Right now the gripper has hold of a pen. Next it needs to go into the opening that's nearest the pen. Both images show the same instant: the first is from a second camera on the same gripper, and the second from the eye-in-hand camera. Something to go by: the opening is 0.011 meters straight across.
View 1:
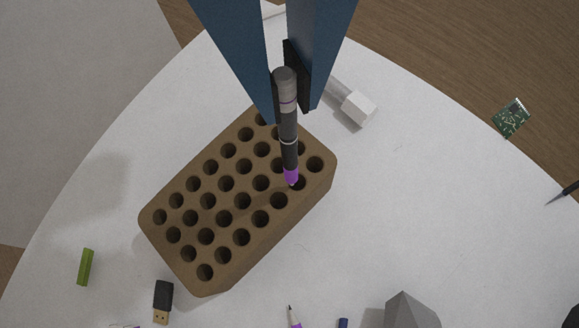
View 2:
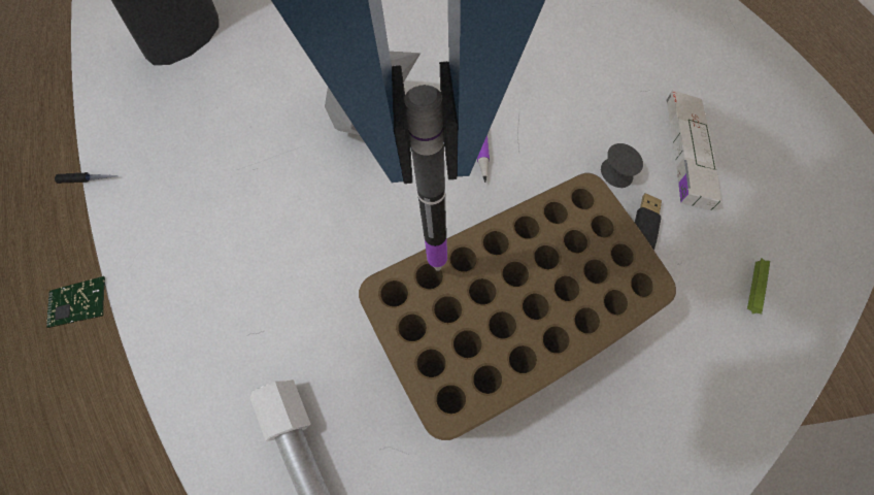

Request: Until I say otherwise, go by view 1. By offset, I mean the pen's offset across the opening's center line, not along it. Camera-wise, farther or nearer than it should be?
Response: Nearer

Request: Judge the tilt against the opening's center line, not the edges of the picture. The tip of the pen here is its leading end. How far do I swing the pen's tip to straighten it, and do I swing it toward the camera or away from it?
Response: 2°, away from the camera

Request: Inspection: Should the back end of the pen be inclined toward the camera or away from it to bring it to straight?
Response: The back end should be inclined 2° toward the camera.

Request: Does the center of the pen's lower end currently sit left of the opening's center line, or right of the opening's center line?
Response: left

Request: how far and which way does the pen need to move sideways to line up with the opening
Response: 3 mm right

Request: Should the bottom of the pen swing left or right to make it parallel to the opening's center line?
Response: right
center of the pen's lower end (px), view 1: (292, 186)
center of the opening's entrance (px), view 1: (296, 181)
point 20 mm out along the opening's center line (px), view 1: (295, 171)
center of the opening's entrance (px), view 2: (429, 275)
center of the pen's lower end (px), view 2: (438, 271)
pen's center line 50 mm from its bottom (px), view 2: (433, 216)
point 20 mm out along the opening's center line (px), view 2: (428, 256)
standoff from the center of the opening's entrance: 0 mm
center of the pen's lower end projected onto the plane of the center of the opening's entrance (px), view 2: (438, 271)
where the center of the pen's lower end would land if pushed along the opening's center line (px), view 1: (292, 186)

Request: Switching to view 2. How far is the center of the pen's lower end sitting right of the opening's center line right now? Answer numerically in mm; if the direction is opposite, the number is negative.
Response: +4

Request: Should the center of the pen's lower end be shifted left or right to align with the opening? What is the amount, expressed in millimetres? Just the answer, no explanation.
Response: left, 4 mm
